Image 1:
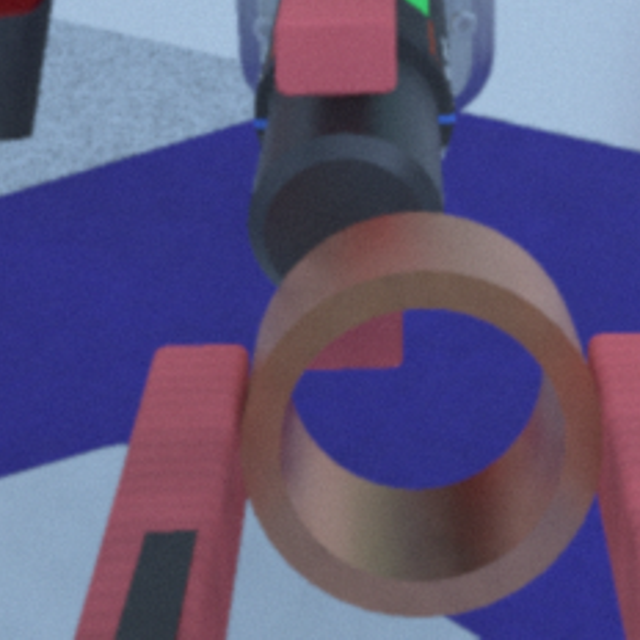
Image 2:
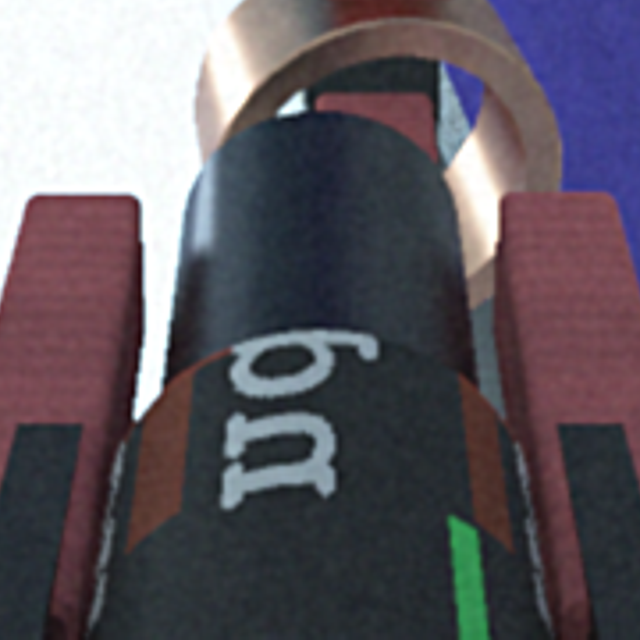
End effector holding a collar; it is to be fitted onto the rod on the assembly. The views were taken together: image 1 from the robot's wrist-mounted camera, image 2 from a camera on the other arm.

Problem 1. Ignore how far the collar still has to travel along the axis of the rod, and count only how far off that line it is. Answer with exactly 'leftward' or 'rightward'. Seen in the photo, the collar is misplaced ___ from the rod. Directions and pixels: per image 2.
rightward
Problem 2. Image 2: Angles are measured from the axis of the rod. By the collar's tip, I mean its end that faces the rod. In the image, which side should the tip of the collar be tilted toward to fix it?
Left
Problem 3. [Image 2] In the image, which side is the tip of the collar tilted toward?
Right
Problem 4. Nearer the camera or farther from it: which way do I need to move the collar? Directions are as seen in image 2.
Nearer the camera.
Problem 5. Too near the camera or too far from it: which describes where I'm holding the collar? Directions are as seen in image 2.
Too far from it.
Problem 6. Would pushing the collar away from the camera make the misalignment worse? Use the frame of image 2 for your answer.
Yes
